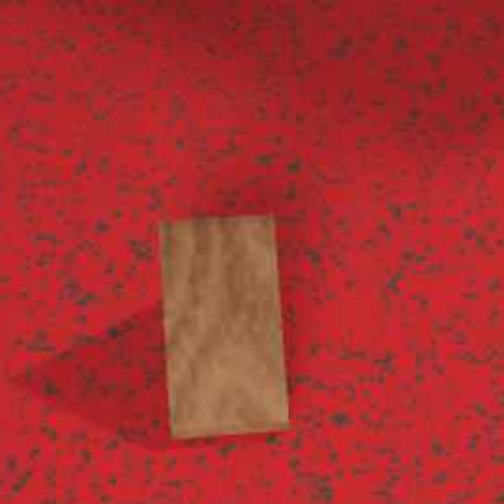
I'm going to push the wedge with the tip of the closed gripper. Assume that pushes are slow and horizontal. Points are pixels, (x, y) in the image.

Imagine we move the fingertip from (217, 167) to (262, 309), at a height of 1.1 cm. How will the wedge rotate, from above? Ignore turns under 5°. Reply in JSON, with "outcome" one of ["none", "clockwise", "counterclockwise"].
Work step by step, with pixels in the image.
In the image, it goes mostly down.
The center of mass is at (223, 317). Projected to the push's height, it's at (222, 309).
The push's line passes right of the center of mass.
Pushing down, right of the center of mass, turns it clockwise.
Answer: {"outcome": "clockwise"}
